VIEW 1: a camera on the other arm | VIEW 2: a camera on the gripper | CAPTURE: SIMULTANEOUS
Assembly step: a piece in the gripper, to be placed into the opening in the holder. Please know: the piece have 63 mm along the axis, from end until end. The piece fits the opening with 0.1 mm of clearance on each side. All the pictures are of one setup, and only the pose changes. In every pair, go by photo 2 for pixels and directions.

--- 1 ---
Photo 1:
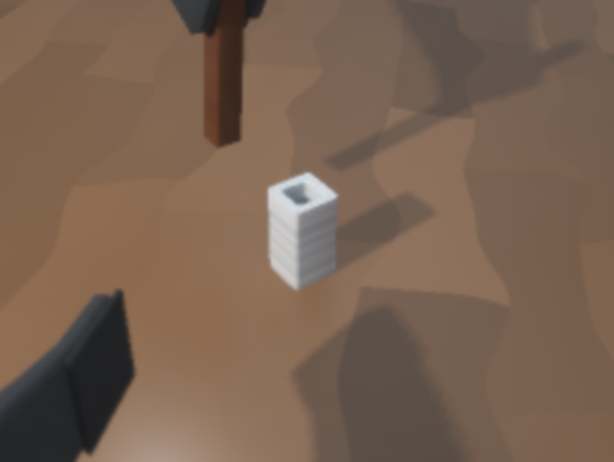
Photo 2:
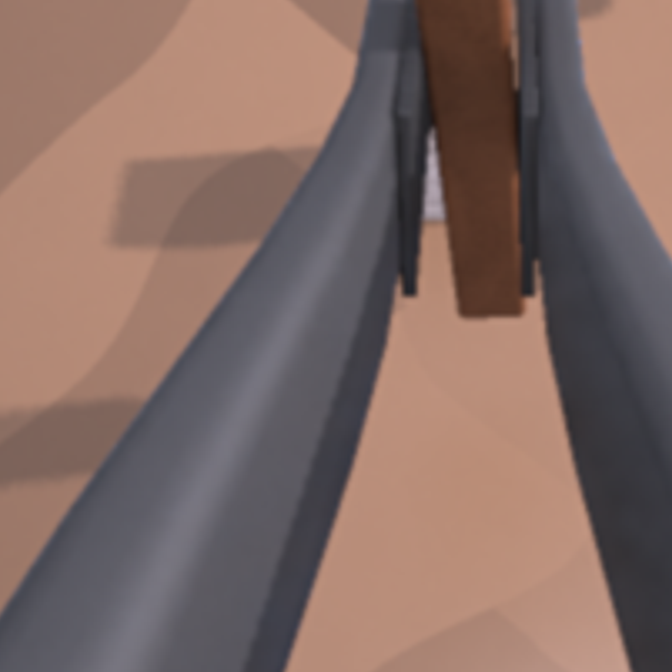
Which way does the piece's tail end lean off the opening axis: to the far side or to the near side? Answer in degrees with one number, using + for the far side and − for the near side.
1
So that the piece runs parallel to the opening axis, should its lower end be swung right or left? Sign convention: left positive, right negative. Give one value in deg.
2
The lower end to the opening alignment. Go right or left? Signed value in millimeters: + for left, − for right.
4
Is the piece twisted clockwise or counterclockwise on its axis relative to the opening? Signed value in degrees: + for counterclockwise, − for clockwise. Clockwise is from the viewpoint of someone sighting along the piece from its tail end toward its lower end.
0
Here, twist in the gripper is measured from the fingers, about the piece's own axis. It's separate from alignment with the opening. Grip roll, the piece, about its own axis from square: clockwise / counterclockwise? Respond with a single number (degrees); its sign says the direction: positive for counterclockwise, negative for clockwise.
0
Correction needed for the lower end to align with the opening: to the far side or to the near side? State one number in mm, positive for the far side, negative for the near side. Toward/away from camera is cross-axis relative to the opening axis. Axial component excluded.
26

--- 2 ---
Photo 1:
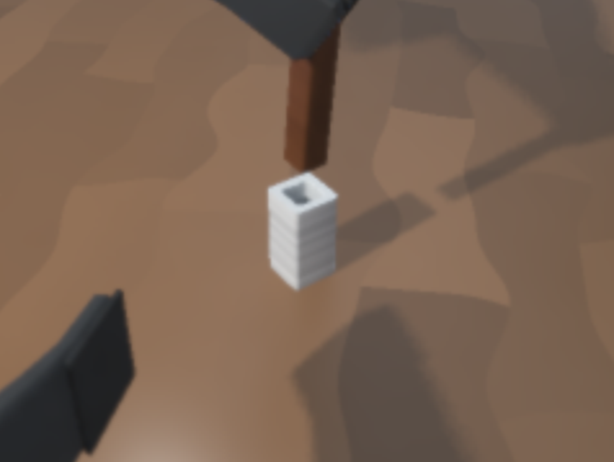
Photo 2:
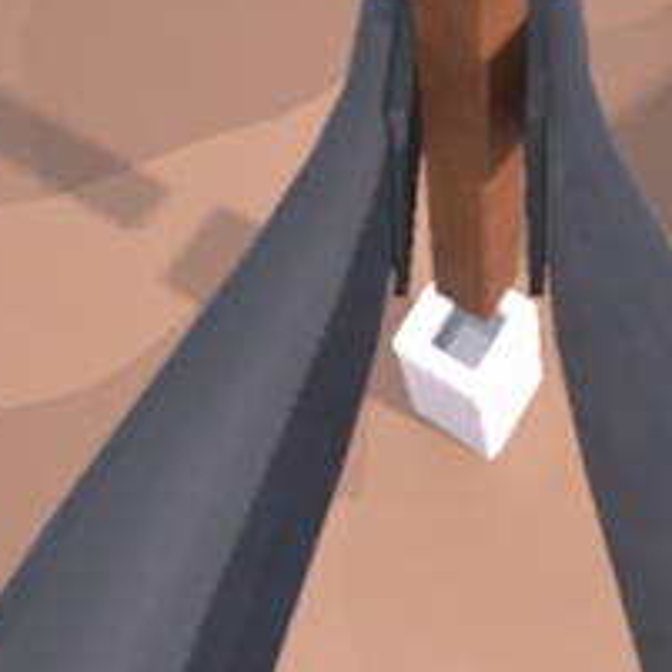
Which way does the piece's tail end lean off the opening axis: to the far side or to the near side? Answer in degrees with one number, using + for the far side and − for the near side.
4
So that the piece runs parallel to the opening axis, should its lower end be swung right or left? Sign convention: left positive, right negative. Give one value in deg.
-3
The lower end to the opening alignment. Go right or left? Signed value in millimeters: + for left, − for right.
2
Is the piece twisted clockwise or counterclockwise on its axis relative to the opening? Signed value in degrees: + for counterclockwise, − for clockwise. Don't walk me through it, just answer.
2
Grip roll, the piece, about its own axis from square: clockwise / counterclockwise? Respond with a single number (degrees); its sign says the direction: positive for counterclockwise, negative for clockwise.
-30
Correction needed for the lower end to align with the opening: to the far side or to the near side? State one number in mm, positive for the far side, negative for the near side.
-1
